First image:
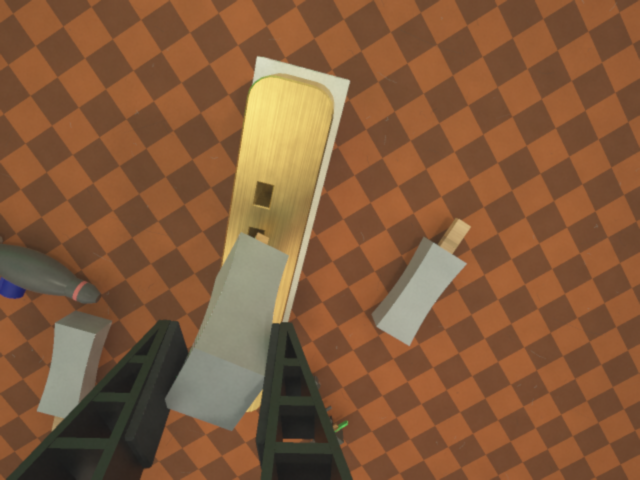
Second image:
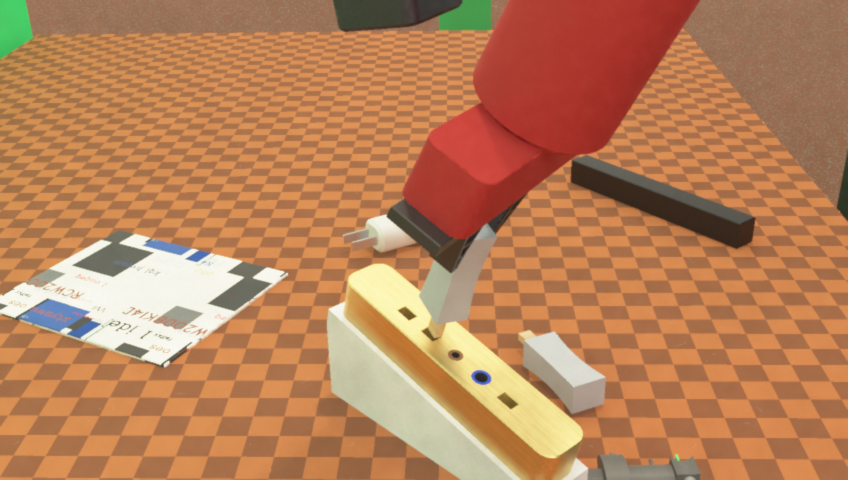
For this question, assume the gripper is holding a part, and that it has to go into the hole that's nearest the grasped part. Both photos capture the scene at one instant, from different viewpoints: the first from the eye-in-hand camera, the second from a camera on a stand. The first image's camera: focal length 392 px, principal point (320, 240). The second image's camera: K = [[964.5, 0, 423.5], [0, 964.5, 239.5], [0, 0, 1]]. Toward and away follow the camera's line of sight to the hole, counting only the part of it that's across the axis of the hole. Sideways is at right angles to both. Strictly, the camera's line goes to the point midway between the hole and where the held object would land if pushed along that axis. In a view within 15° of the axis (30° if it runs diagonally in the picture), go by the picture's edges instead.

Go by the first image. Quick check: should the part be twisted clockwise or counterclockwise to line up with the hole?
counterclockwise
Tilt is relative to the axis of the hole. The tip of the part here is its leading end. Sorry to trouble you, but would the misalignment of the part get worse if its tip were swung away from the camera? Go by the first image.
No
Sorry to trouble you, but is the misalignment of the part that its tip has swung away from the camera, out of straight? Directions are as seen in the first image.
No
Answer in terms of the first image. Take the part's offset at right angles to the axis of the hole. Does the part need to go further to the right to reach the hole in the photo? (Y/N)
N
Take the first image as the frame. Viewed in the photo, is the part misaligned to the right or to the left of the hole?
Right
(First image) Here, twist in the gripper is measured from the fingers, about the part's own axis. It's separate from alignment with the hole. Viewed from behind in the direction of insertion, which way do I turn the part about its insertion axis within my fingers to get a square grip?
Anticlockwise
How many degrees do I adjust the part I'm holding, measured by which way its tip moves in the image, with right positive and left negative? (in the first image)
3°
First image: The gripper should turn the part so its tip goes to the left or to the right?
So the tip goes to the right.
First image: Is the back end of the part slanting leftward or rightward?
It slants rightward.
